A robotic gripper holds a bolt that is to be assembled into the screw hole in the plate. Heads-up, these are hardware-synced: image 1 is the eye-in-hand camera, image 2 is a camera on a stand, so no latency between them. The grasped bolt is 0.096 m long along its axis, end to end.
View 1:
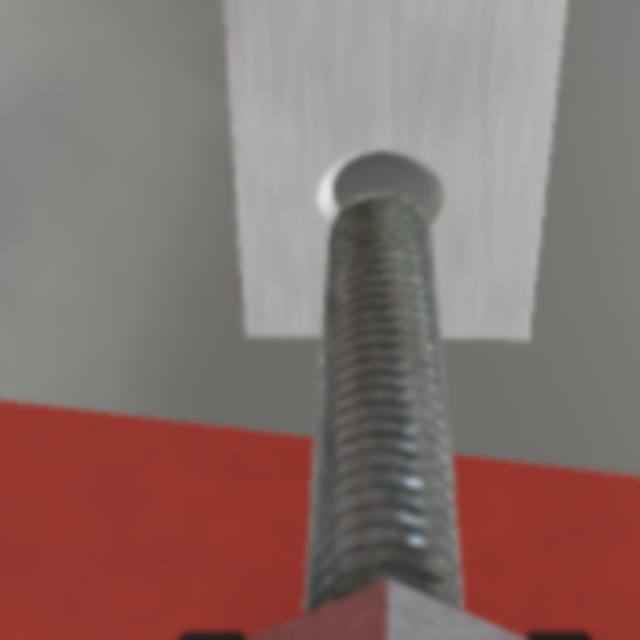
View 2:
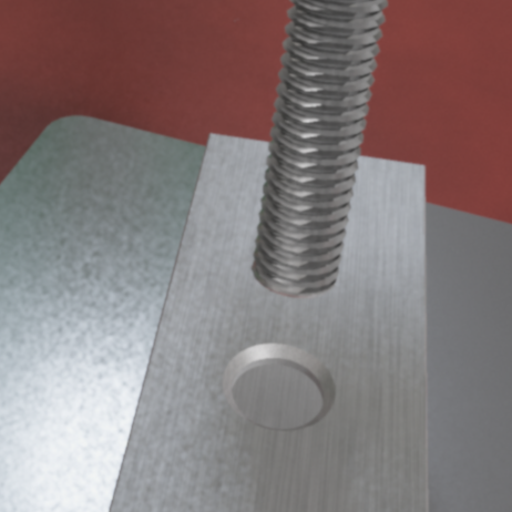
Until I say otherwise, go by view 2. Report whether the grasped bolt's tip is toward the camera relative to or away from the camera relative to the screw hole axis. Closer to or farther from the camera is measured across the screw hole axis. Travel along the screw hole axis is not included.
away

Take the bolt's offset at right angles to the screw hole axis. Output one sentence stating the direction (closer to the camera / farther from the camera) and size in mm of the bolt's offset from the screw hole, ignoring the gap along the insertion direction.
The bolt is 8.5 mm farther from the camera.

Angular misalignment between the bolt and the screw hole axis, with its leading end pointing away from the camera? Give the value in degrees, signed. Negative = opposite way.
-9.9

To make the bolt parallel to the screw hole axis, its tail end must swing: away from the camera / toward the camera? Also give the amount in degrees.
toward, 9.9°
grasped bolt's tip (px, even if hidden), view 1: (380, 235)
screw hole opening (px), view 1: (381, 198)
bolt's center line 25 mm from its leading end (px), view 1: (381, 332)
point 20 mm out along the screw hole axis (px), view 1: (381, 279)
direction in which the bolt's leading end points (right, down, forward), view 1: [-0.01, -0.41, 0.91]
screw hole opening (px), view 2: (279, 385)
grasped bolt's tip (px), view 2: (294, 275)
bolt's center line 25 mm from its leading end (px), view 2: (313, 152)
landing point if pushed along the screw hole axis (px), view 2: (282, 351)
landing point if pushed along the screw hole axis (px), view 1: (380, 157)

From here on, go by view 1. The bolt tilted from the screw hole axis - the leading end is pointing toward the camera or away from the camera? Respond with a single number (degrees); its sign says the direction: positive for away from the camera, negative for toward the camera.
9.9

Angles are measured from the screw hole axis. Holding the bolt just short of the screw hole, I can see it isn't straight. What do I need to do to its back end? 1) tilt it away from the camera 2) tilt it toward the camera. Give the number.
1
